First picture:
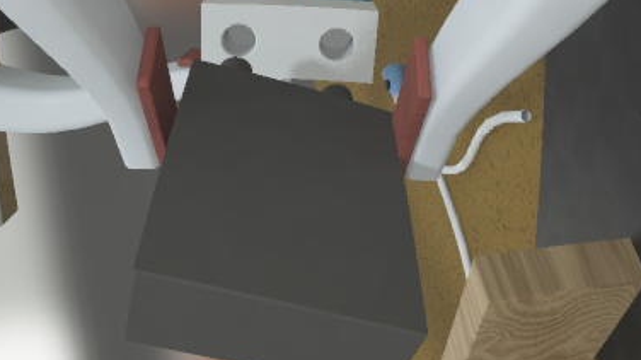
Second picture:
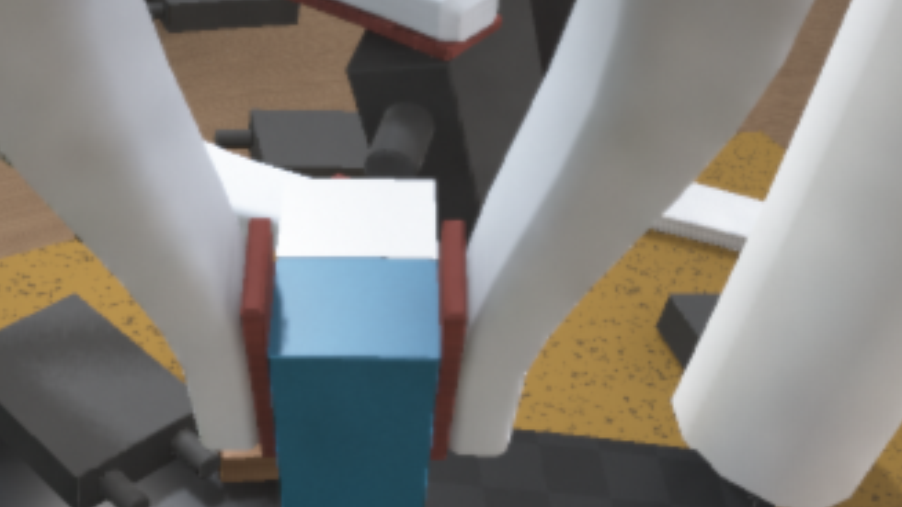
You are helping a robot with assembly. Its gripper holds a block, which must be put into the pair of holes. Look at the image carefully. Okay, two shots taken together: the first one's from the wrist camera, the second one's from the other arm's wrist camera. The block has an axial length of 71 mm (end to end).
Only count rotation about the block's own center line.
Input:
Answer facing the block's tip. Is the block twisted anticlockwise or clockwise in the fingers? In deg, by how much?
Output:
15° anticlockwise
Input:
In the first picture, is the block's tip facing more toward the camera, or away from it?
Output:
away
